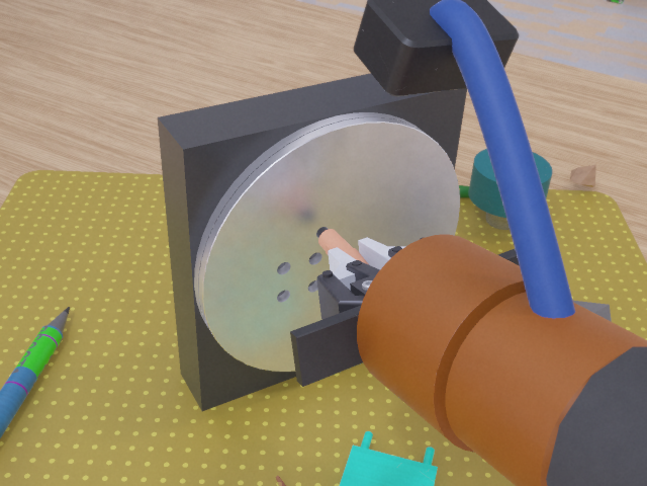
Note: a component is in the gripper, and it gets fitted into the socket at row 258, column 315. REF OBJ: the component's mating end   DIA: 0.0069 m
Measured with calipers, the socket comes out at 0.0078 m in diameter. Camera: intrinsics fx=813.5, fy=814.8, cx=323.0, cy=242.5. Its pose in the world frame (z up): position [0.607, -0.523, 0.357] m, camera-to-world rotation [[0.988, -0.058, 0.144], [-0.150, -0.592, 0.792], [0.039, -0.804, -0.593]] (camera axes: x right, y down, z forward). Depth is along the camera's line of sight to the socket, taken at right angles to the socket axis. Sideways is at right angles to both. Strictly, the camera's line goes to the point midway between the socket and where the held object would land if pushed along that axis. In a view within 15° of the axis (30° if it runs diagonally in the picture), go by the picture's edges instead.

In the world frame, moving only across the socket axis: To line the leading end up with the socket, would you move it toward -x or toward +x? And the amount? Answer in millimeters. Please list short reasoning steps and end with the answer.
Move to the right ≈ -11.6 mm, along [0.77, 0.29, 0.56]
Move further from the camera ≈ 18.4 mm, along [0.53, 0.20, -0.83]
x: -11.6 × 0.77 + 18.4 × 0.53 = 0.8 mm
Answer: 0.8 mm +x

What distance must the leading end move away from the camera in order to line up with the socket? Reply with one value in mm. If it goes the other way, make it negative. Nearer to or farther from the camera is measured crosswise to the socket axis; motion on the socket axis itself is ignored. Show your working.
Leading end at (322, 232), socket at (315, 258)
Gap along the axis ≈ 6.9 mm
Pushed straight in, it lands at (315, 225)
Its miss has a component of 24.8 px nearer to the camera
Scale that way ≈ 1.34 px/mm
Offset = 24.8 / 1.34 = 18.5 mm
Answer: 18.5

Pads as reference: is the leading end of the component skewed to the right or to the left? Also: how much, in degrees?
0 deg

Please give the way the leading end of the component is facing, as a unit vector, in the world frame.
[-0.35, 0.94, -0.04]

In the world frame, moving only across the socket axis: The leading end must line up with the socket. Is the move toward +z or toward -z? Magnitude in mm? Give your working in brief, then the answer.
Move to the right ≈ -11.6 mm, along [0.77, 0.29, 0.56]
Move further from the camera ≈ 18.4 mm, along [0.53, 0.20, -0.83]
z: -11.6 × 0.56 + 18.4 × -0.83 = -21.8 mm
Answer: 21.8 mm -z

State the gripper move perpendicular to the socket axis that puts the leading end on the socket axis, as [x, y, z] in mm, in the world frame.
[0.7, 0.3, -21.8]

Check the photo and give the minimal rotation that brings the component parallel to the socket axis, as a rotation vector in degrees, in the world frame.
[2, 1, 0]

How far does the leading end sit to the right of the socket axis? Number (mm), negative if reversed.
11.6

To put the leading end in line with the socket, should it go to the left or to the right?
Left
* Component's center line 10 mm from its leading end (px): (331, 242)
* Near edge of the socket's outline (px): (312, 254)
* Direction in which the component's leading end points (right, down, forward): [-0.49, -0.51, 0.71]
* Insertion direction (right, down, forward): [-0.49, -0.53, 0.69]
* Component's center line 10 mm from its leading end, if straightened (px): (331, 242)
